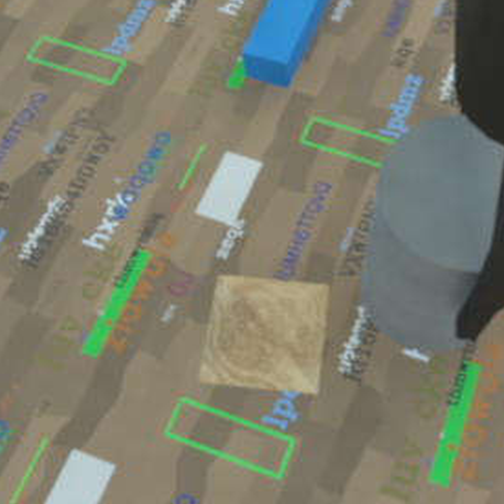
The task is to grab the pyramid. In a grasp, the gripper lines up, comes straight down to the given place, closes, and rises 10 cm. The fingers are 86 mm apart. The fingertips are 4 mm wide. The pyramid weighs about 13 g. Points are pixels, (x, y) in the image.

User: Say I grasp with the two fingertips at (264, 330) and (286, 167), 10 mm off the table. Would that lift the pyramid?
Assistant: No.
